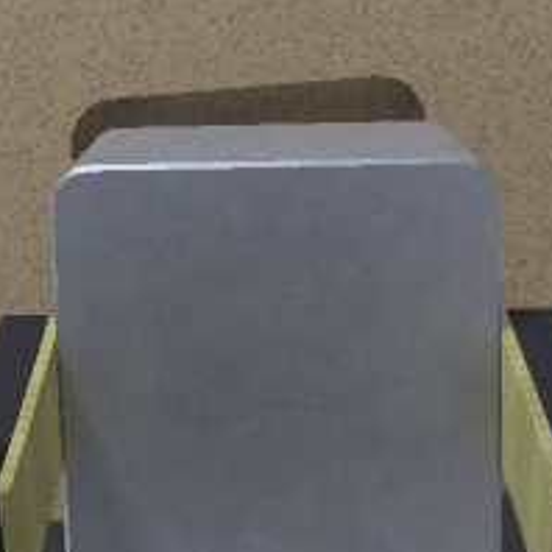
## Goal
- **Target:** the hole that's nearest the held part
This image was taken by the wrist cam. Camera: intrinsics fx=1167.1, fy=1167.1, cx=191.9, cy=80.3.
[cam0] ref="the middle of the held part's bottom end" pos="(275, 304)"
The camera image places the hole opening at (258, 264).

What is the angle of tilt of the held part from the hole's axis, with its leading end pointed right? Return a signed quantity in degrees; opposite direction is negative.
0
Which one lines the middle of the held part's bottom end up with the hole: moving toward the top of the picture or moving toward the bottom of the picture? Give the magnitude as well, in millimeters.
1.7 mm up
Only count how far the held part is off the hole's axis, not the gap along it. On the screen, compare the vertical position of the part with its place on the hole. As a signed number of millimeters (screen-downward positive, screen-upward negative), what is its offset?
+1.7 mm
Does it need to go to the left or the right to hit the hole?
left
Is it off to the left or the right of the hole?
right
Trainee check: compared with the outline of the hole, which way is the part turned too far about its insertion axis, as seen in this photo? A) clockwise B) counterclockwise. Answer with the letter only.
A
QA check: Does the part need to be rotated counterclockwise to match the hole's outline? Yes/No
Yes
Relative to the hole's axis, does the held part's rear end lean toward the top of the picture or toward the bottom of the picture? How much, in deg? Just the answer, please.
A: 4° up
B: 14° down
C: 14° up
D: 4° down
D
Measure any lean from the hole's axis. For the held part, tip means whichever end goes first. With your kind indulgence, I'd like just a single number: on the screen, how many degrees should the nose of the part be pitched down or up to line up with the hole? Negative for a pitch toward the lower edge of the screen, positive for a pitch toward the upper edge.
-4°
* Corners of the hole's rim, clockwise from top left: (66, 102), (423, 71), (453, 428), (99, 451)
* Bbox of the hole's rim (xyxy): [66, 71, 453, 451]
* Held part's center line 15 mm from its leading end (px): (275, 342)
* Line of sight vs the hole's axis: 11°
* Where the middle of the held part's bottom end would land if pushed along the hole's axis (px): (274, 276)
